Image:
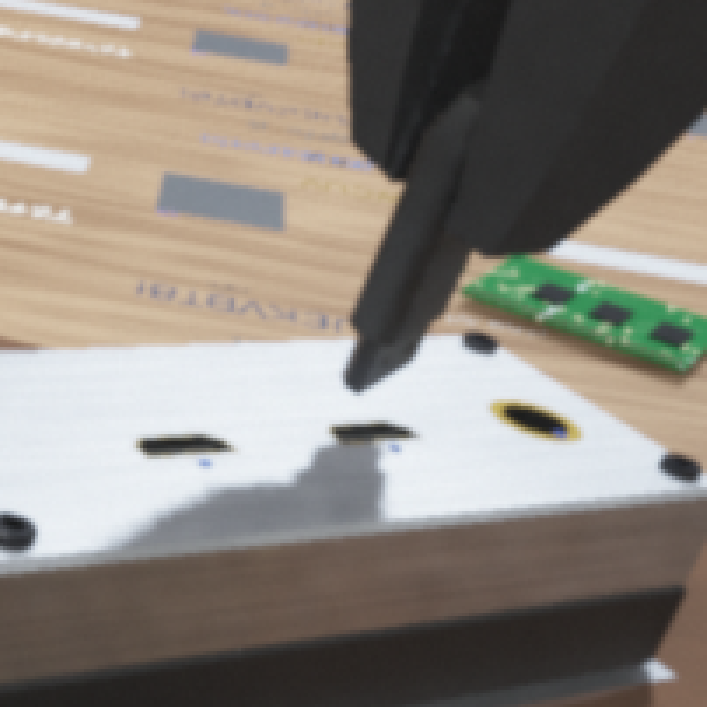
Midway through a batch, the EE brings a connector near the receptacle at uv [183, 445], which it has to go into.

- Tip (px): x=373, y=371
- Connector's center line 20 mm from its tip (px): x=425, y=252
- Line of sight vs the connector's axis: 57°
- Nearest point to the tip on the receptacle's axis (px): x=201, y=381
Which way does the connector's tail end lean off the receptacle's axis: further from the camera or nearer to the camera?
Nearer
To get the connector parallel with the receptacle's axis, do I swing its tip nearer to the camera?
Yes
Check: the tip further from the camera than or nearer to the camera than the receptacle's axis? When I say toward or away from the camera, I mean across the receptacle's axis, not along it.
Further
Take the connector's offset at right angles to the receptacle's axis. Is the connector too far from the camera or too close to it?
Too far from the camera, by 21.7 mm.
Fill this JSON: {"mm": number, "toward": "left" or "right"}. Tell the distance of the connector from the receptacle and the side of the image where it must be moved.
{"mm": 21.4, "toward": "left"}
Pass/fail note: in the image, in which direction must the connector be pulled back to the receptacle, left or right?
Left
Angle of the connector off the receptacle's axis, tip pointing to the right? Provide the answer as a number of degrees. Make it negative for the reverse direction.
-3
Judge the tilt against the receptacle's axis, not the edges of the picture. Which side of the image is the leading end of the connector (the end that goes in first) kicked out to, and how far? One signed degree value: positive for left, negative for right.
3°
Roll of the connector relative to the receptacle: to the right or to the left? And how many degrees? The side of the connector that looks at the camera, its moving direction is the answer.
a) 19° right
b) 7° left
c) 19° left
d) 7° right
a
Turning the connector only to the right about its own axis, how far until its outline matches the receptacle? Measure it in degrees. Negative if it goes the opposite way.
-19
